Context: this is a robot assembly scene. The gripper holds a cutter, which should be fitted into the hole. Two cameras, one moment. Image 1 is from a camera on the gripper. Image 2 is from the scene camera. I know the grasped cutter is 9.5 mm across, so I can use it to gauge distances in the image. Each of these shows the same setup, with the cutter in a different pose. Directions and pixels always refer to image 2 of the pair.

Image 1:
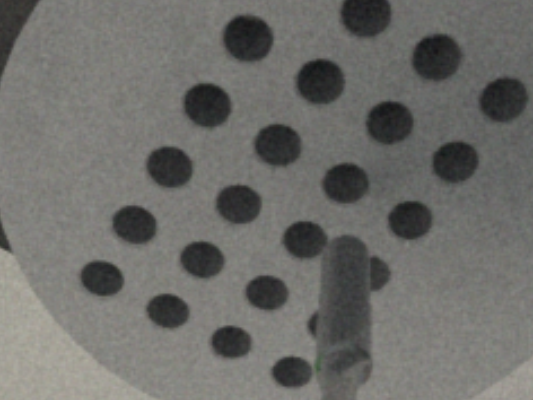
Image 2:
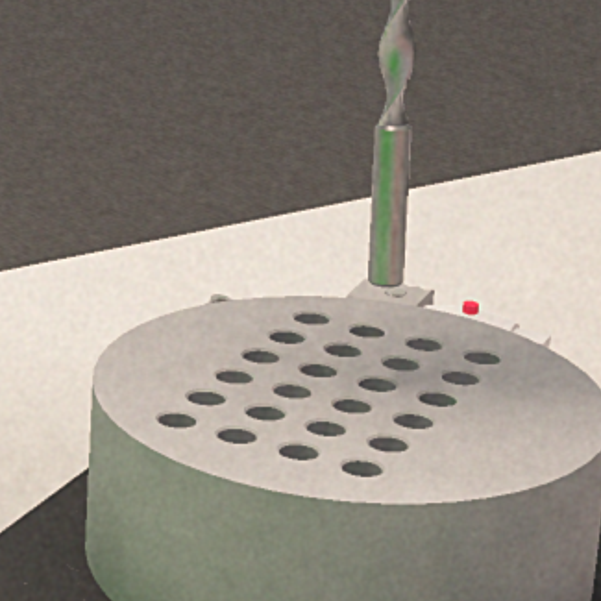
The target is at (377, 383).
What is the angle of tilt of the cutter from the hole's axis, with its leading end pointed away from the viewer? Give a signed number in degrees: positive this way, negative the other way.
-6
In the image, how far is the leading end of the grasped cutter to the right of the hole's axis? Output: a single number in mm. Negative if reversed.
-0.1
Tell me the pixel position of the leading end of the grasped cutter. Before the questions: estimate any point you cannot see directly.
(385, 284)
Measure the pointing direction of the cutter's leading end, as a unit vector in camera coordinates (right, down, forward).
[-0.01, 0.97, 0.22]
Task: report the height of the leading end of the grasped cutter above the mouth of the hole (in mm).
28.6 mm

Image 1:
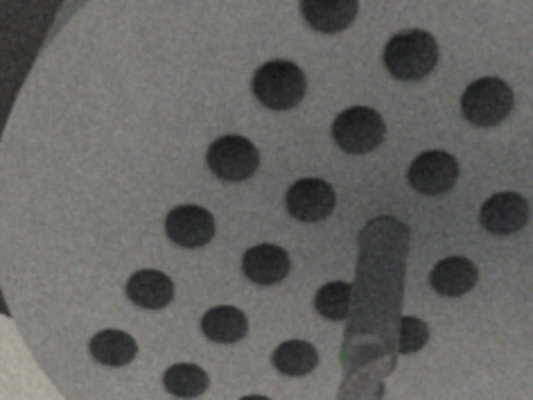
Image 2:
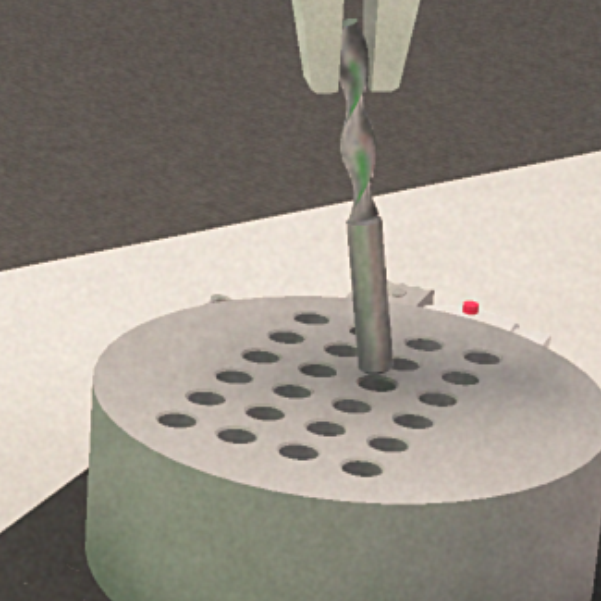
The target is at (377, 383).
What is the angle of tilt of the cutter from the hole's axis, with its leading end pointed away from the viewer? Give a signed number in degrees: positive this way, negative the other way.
-1
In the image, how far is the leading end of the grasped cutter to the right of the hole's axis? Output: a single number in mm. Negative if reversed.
-0.6
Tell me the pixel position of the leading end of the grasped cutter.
(376, 369)
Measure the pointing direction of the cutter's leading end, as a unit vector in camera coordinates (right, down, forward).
[0.12, 0.95, 0.28]
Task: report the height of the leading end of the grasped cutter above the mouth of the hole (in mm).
3.1 mm

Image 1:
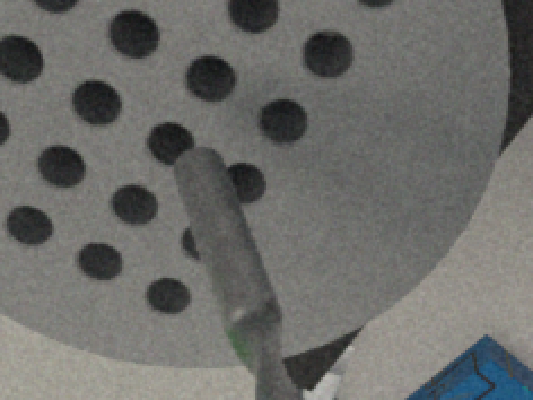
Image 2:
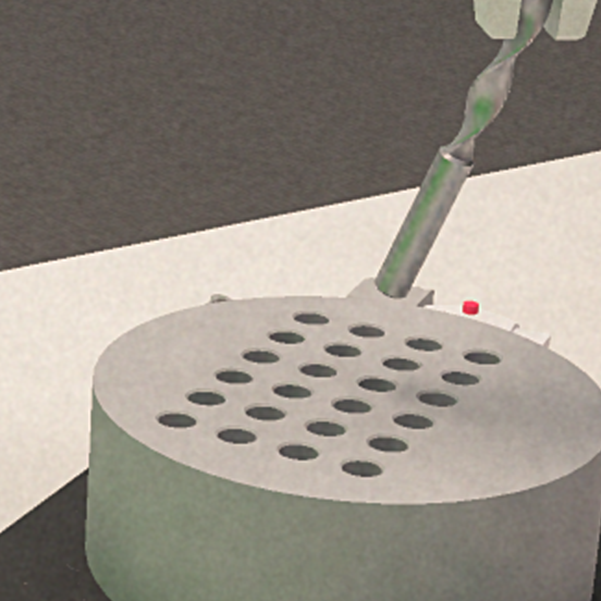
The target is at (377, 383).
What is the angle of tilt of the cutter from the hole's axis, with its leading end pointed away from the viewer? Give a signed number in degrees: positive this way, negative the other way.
+6
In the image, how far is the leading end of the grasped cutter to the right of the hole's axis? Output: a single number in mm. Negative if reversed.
+1.1
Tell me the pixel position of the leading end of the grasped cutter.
(389, 290)
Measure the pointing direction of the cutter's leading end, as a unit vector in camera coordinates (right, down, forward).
[-0.32, 0.82, 0.47]
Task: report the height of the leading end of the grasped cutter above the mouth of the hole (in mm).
28.6 mm

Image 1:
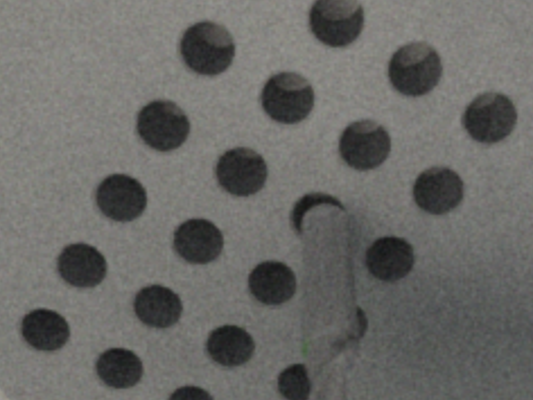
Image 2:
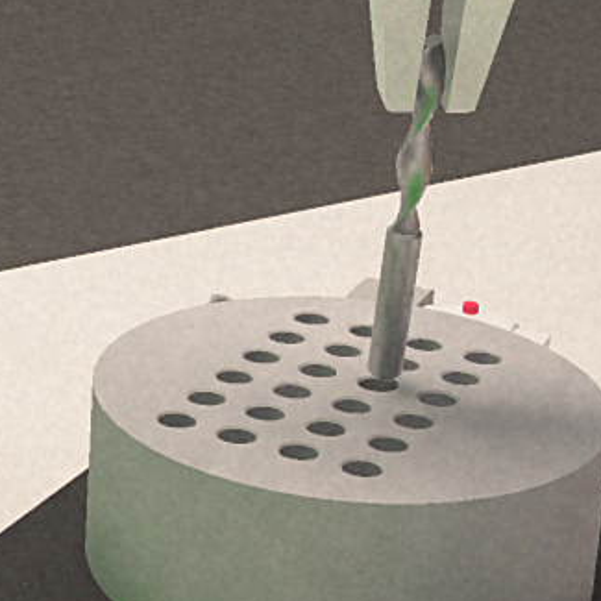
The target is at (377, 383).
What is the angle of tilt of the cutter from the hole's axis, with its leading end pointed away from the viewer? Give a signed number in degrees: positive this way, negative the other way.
+6
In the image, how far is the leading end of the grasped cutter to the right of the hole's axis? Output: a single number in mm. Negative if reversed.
+1.6
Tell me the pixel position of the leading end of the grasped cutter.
(384, 372)
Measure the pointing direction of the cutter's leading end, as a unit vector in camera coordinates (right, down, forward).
[-0.05, 0.89, 0.44]
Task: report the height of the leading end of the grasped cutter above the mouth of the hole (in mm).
3.3 mm

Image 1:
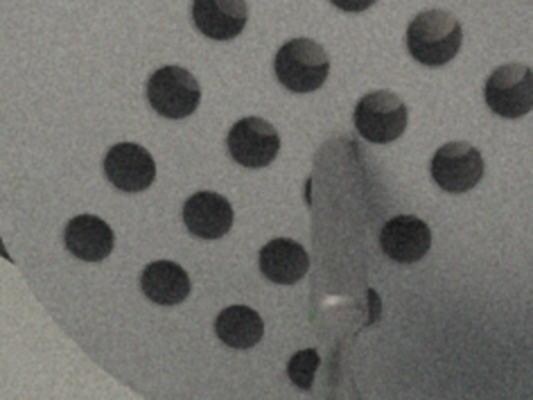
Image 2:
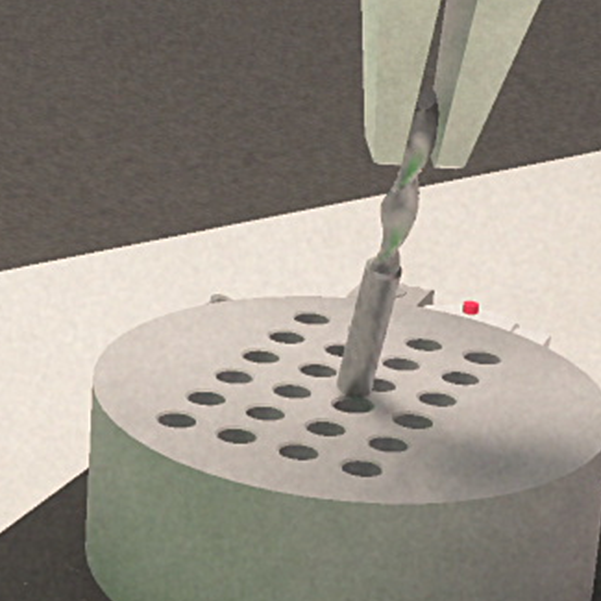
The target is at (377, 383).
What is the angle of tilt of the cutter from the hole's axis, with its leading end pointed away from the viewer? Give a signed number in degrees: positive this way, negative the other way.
+19
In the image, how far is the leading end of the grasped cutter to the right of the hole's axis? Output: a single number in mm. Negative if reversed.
-6.2
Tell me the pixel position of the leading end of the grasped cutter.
(353, 388)
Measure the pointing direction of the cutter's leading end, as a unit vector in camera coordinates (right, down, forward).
[-0.08, 0.77, 0.64]
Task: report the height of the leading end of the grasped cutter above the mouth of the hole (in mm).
1.5 mm

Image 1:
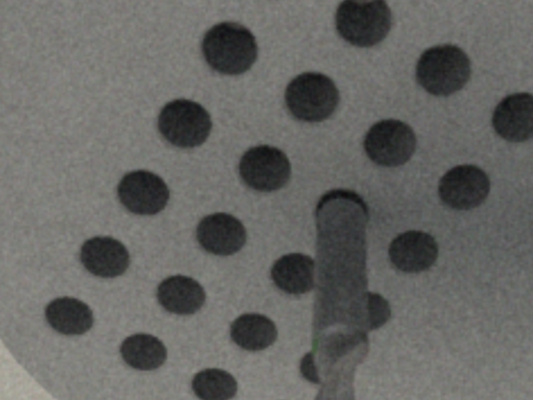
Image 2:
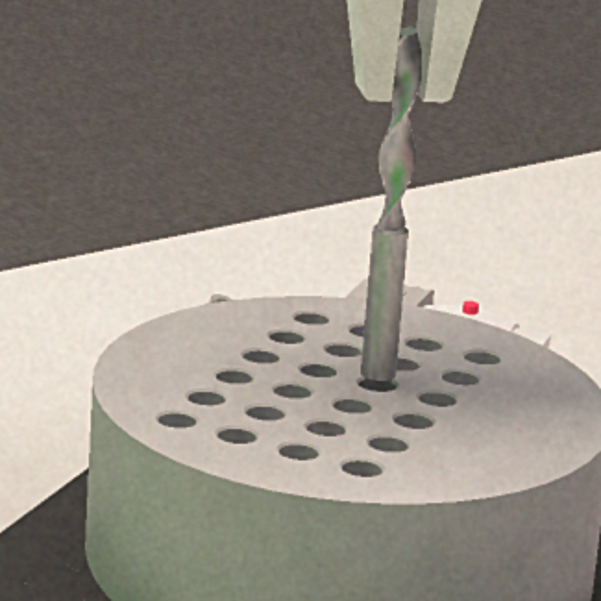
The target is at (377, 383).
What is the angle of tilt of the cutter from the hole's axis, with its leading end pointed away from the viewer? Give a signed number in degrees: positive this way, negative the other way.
0
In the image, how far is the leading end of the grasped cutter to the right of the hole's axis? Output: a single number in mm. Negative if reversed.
0.0
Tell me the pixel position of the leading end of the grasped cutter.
(377, 377)
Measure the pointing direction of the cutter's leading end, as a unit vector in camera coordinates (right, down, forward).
[-0.02, 0.94, 0.34]
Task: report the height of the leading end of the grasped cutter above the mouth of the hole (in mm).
1.9 mm
